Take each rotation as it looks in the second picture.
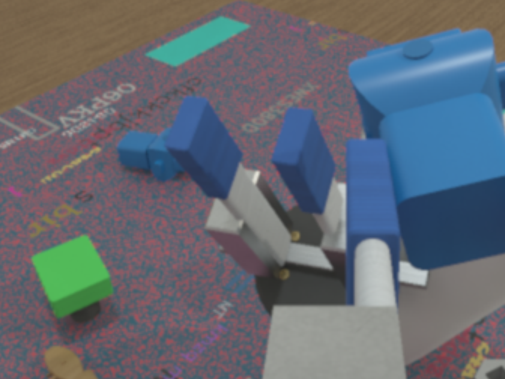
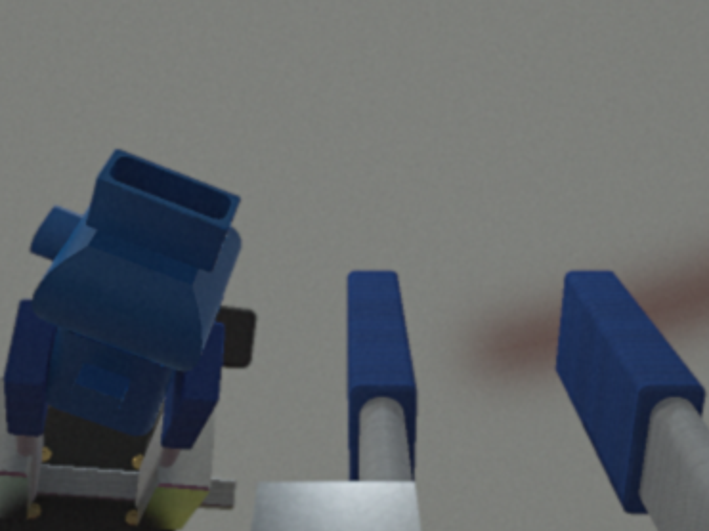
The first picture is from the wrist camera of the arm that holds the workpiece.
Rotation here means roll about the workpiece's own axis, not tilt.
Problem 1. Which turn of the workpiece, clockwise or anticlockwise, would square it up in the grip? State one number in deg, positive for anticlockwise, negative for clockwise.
14
